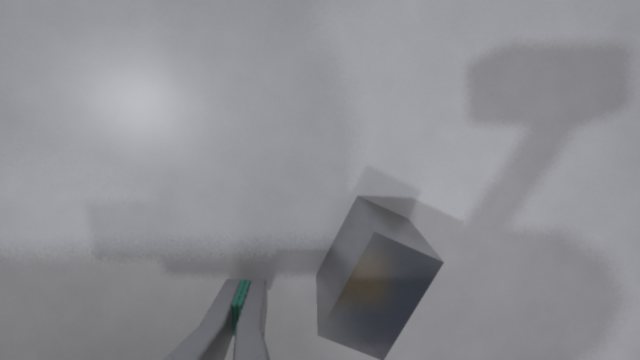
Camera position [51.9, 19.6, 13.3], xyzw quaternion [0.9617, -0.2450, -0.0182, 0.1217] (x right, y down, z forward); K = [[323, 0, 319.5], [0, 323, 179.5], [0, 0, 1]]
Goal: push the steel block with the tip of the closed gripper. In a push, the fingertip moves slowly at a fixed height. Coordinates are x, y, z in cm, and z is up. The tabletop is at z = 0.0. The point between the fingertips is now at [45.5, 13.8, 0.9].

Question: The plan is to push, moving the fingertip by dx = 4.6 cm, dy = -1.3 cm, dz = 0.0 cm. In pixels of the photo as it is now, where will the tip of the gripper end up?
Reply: [354, 269]

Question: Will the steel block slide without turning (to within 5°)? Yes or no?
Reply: No

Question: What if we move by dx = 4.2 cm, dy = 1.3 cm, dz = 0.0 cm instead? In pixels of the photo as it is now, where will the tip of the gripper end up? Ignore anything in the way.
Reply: [317, 224]

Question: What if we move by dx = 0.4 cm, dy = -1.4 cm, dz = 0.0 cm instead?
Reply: [270, 314]

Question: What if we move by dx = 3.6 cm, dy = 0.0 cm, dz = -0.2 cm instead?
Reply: [319, 254]

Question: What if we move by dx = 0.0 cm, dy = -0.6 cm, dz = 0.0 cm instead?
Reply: [253, 303]

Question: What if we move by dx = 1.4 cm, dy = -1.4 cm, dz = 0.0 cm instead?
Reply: [290, 305]
